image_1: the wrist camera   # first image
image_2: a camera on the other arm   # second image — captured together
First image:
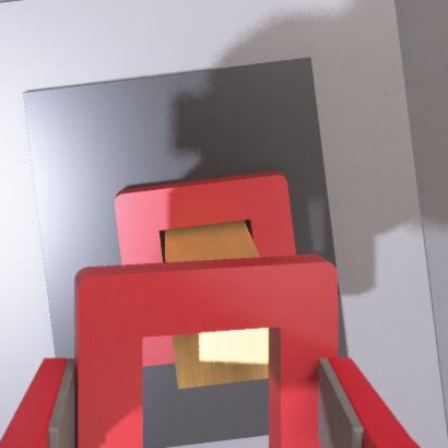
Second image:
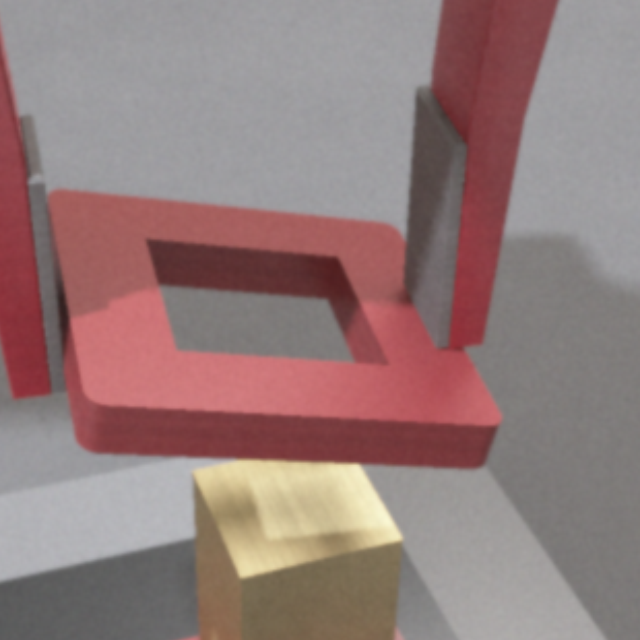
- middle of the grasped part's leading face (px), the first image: (203, 389)
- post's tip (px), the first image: (223, 331)
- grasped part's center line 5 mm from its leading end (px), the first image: (210, 400)
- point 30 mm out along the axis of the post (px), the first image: (235, 390)
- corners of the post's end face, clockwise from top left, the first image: (165, 286), (268, 274), (280, 376), (178, 389)
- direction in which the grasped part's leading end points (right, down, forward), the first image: [-0.21, 0.02, 0.98]
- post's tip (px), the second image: (295, 504)
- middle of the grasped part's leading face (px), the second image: (253, 345)
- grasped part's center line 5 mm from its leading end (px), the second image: (261, 311)
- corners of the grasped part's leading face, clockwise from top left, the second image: (40, 232), (383, 264), (490, 472), (77, 454)
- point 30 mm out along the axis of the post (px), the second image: (297, 321)
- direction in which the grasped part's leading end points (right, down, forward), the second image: [-0.24, 0.80, 0.54]
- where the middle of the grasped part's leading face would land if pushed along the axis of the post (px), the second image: (254, 514)
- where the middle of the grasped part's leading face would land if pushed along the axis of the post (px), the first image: (196, 335)

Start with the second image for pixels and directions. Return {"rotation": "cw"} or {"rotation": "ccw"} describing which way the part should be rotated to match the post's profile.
{"rotation": "ccw"}

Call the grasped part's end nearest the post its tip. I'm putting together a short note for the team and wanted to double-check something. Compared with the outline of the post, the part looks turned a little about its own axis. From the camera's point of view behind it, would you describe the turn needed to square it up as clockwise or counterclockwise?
Counterclockwise

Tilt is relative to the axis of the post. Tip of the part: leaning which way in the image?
Left

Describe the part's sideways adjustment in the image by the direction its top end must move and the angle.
Left, 12°

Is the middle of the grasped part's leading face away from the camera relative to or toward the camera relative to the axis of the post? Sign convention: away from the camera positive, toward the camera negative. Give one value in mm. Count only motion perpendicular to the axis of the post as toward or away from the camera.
-2.0

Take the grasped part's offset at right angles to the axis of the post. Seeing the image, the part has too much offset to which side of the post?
The left

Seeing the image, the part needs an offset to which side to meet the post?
The right

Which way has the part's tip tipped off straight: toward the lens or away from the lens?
Toward the lens, by 4°.

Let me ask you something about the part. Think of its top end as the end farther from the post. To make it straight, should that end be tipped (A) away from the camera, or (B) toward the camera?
B

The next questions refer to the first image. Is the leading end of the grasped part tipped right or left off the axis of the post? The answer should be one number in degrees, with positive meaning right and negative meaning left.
-12
